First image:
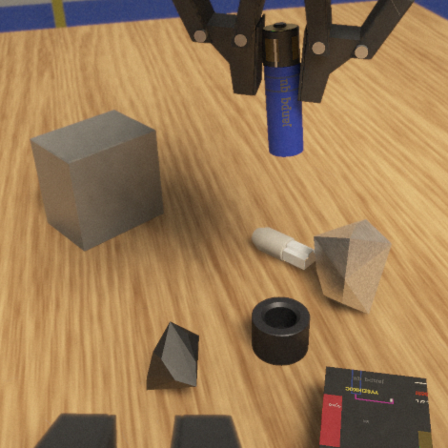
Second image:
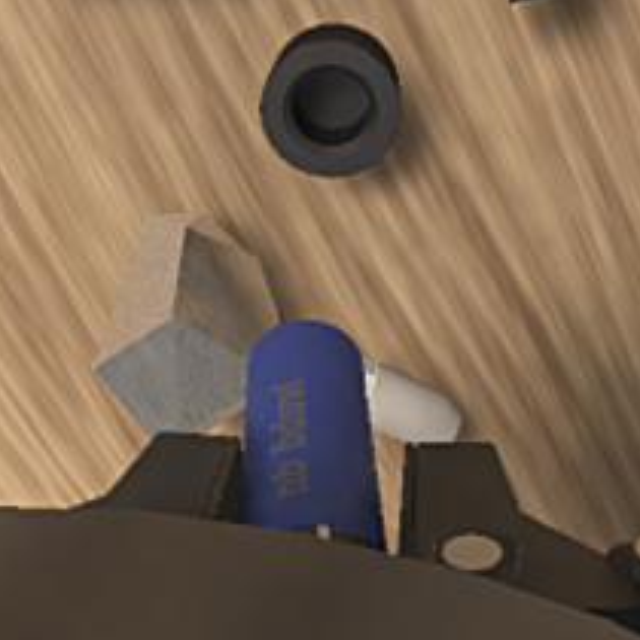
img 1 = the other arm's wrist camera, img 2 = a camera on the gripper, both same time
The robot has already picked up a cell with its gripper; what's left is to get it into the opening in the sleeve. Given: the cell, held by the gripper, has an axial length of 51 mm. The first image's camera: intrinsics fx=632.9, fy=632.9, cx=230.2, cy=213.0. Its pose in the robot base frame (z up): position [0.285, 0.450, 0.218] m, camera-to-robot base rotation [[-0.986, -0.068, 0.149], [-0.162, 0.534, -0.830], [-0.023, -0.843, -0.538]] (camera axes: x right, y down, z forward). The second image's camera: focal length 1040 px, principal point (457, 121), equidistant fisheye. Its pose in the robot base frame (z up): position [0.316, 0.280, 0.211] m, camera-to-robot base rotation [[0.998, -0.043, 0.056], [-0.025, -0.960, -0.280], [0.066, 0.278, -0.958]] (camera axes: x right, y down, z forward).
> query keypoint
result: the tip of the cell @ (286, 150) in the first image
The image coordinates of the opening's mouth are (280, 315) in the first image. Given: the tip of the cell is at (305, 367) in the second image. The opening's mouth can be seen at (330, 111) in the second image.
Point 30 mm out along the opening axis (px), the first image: (282, 263)
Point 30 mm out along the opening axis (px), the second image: (320, 160)
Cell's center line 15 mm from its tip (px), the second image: (308, 442)
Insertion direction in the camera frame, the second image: [-0.07, -0.28, 0.96]
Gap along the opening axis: 80.3 mm
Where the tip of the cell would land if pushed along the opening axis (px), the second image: (334, 161)
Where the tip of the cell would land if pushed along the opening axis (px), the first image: (282, 301)
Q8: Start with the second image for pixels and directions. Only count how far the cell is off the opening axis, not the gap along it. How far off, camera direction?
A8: 9.8 mm too far from the camera.
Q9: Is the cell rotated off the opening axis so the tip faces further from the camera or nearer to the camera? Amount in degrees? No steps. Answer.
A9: 3° nearer
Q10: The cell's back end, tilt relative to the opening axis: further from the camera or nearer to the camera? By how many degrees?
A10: 3° further
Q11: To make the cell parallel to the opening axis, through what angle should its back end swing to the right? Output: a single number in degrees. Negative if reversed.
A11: -5
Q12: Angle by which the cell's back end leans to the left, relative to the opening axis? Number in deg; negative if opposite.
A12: -5
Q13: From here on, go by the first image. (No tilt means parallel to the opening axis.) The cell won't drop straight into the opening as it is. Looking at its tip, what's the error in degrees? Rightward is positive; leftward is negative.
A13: +4°
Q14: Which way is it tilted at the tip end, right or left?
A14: right
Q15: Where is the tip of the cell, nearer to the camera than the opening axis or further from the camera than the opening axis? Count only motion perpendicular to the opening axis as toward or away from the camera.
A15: Further
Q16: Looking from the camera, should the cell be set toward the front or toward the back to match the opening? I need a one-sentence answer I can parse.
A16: It should be set toward the front.
